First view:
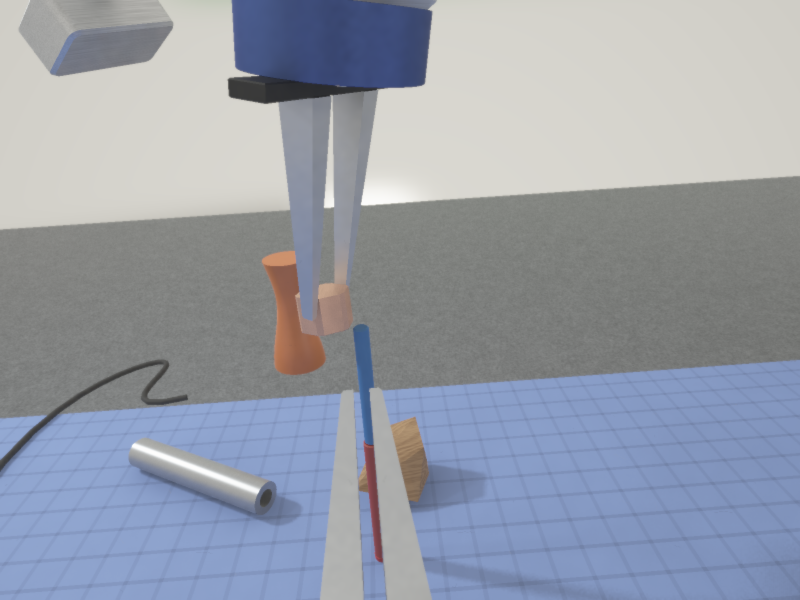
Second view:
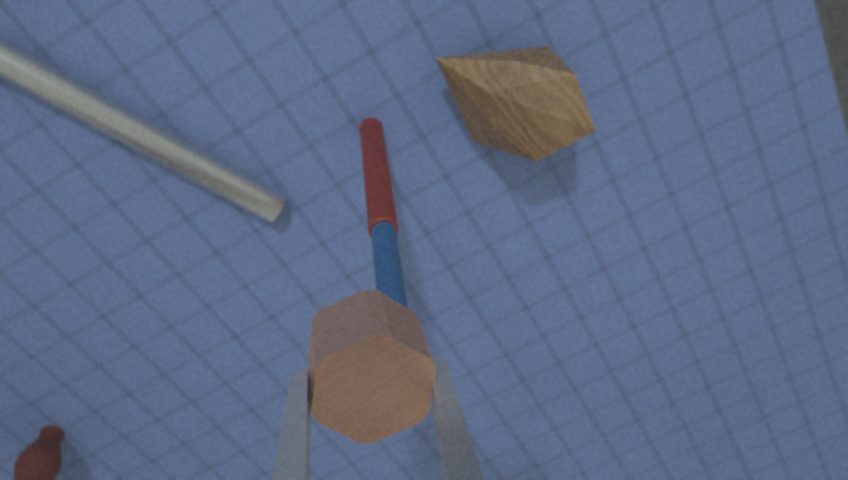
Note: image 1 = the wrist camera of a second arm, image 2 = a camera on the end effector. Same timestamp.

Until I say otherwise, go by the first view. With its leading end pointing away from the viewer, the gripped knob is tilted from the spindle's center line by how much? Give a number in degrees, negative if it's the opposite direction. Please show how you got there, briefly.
Leading end at [327, 326]
10 mm back along its center line: [324, 306]
If it were straight, that would be at [325, 307]
The difference has a component of 1.0 px away from the viewer
At about 0.86 px/mm, that's 1.0 / 0.86 = 1.2 mm
Its rear end leans asin(1.2 / 10) = 7° that way, so its leading end points toward the viewer
Answer: -7

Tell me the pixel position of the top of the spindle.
[360, 326]

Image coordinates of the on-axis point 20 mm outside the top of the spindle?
[357, 288]

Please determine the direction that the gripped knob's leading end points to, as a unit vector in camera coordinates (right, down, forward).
[0.11, 0.95, 0.30]

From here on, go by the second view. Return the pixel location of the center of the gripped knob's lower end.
[364, 340]

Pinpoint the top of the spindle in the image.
[401, 380]

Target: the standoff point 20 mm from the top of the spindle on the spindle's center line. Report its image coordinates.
[409, 446]

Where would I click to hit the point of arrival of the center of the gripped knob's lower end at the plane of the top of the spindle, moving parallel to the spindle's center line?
[363, 335]

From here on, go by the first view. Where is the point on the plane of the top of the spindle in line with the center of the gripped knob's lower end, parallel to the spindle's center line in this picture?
[328, 329]

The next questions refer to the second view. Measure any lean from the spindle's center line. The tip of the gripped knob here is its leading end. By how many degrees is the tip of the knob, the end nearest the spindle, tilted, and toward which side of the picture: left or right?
4° to the left

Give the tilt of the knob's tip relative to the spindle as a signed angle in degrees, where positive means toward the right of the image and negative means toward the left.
-4°
